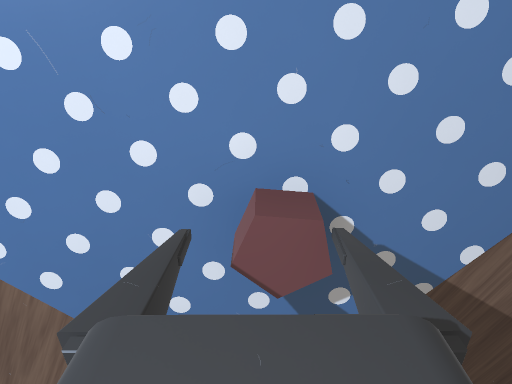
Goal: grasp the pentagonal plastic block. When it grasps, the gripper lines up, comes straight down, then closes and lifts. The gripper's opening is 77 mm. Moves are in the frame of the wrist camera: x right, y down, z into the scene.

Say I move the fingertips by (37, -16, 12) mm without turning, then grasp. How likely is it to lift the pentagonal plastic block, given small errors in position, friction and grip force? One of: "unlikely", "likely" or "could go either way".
unlikely

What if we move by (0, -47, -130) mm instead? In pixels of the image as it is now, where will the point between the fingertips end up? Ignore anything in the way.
(277, 5)

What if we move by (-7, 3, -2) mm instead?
(249, 238)

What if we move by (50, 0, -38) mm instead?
(379, 244)
